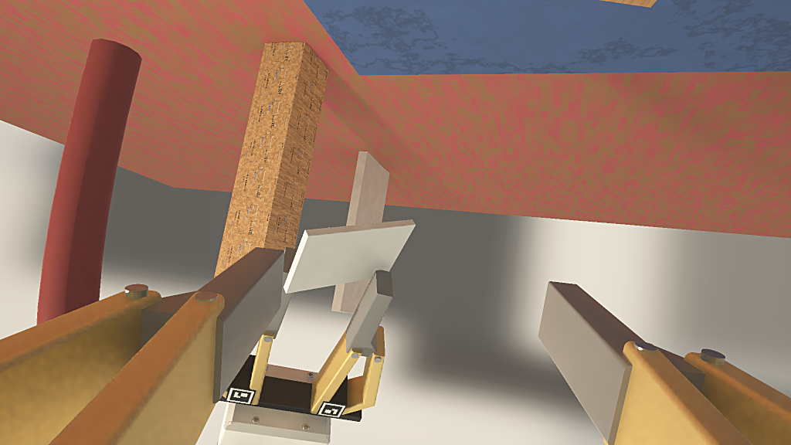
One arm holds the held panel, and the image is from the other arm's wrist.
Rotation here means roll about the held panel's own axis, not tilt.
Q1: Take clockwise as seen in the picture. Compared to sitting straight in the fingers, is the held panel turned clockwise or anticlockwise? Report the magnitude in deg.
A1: 27 degrees anticlockwise

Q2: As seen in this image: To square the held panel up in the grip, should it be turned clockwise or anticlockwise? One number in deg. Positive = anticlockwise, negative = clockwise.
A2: -27

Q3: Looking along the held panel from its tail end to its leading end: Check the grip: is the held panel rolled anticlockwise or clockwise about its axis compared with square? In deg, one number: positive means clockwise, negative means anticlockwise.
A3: 27

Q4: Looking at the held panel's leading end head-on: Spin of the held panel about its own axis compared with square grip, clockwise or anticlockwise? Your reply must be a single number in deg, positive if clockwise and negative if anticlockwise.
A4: -27
